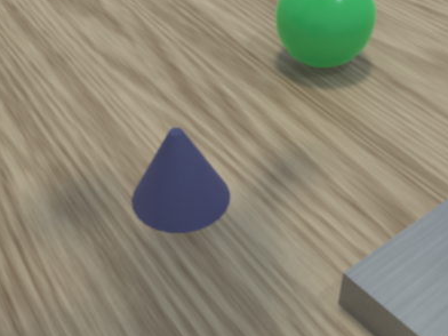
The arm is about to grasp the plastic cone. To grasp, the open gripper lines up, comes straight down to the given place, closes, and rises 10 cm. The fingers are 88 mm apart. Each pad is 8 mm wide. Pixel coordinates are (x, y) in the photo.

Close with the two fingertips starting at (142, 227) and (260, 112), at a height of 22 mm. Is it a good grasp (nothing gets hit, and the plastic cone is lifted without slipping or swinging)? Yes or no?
No
